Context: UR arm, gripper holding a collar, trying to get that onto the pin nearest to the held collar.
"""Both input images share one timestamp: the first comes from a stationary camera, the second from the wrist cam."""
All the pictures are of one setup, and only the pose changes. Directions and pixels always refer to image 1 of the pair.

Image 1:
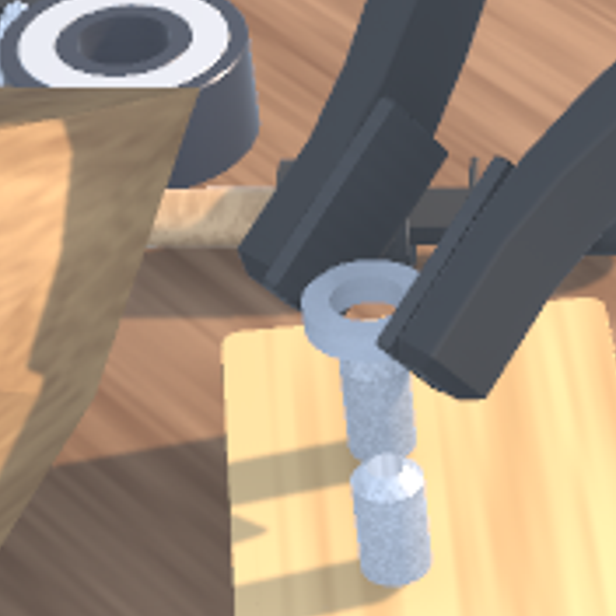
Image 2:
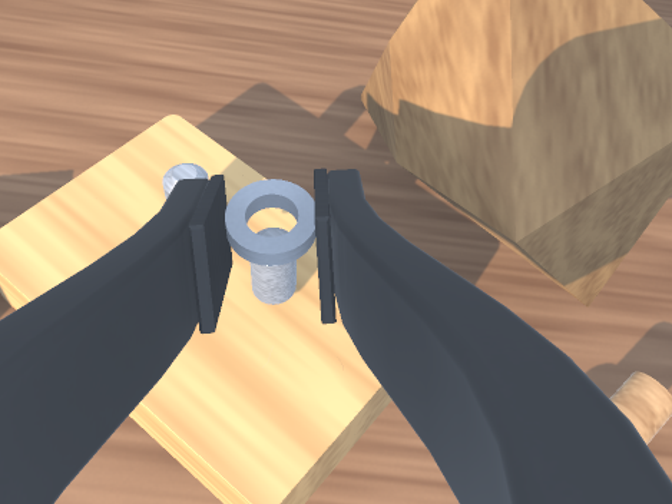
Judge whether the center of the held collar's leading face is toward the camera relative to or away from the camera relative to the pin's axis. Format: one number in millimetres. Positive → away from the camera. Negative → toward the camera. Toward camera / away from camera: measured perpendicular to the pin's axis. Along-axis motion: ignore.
0.0

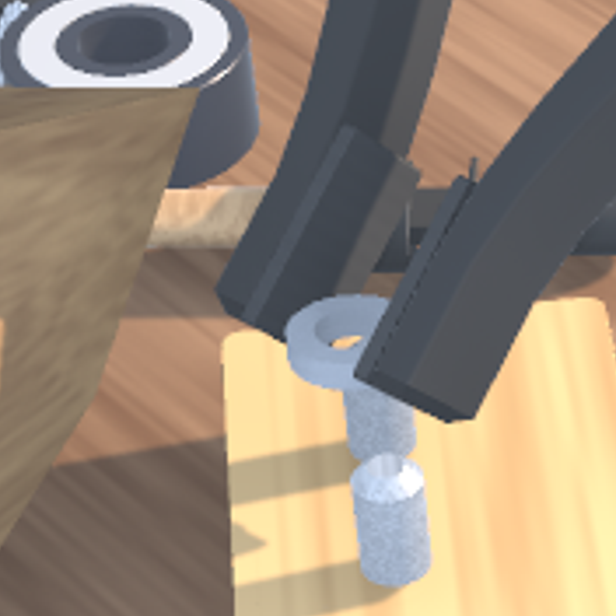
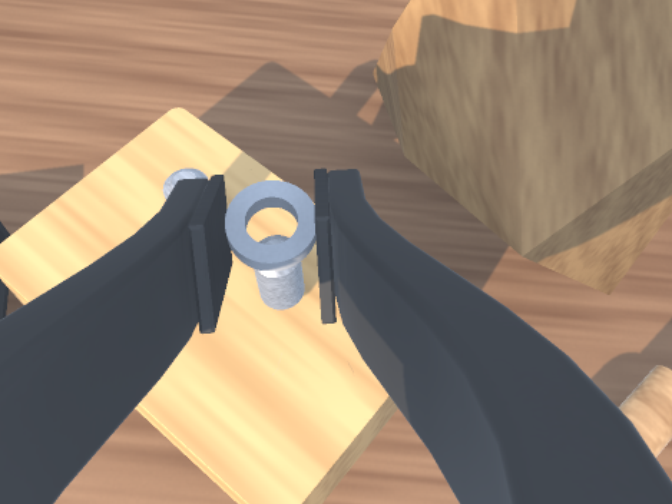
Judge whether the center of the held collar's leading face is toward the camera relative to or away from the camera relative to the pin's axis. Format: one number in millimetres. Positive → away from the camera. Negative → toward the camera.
-2.7

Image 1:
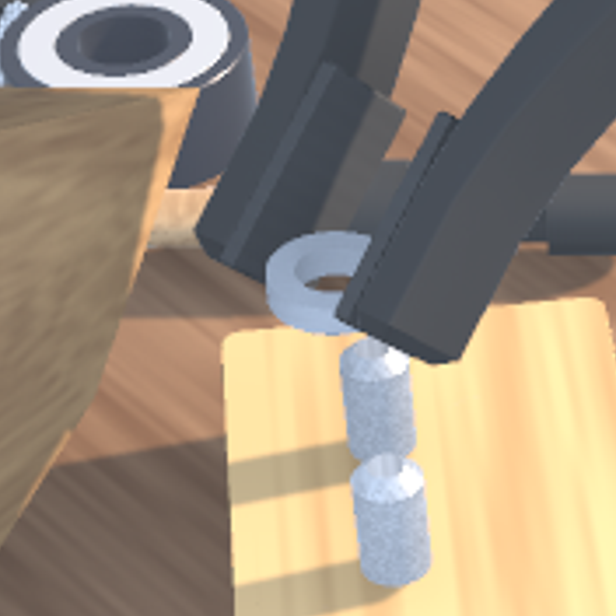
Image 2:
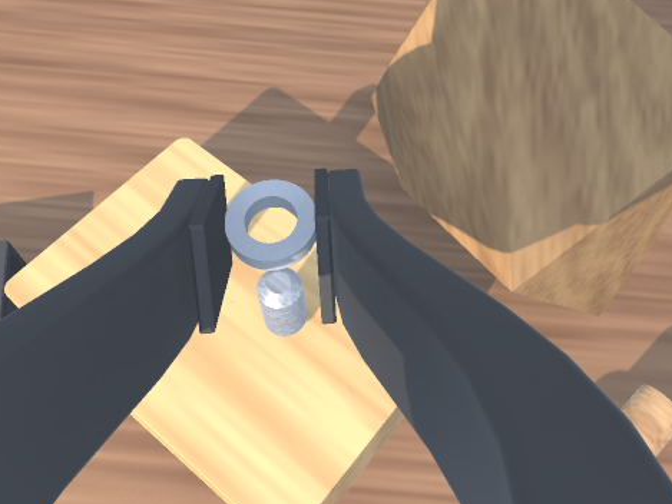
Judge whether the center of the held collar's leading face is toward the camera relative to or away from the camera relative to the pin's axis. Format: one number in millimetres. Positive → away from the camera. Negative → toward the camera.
-3.3
